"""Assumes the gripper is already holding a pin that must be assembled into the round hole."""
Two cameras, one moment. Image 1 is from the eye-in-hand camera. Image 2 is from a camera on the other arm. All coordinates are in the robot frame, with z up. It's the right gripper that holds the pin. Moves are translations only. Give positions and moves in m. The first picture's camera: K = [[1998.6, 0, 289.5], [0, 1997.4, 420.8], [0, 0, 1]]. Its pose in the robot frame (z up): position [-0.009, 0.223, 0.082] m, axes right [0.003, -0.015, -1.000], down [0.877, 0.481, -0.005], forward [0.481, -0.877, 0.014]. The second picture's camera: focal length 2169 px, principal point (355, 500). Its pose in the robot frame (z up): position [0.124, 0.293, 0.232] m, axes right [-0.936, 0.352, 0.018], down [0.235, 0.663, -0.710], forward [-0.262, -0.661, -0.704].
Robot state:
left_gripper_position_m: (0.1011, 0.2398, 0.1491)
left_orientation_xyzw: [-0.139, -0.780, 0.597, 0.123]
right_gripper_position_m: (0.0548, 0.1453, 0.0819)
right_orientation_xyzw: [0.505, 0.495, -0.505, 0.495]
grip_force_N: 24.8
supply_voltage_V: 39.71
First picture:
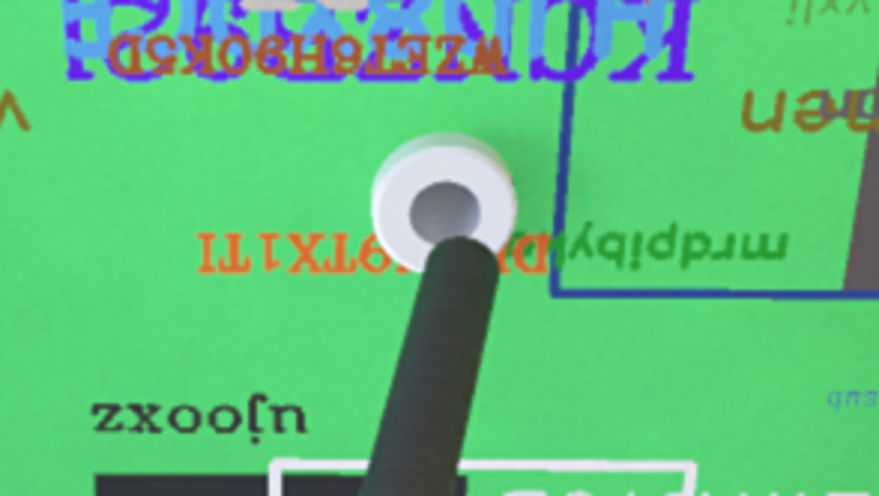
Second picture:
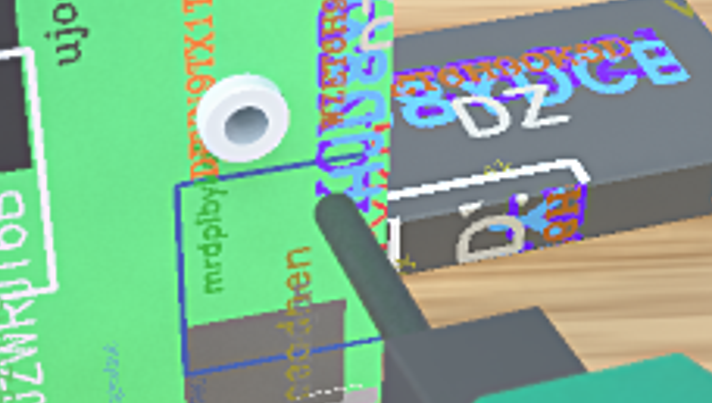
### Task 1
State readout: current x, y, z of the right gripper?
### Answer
(0.0548, 0.1453, 0.0819)
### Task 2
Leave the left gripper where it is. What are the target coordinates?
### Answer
(0.1011, 0.2398, 0.1491)
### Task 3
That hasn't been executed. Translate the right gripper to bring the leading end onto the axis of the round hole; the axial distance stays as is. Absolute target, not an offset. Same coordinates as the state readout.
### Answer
(0.0604, 0.1450, 0.0819)
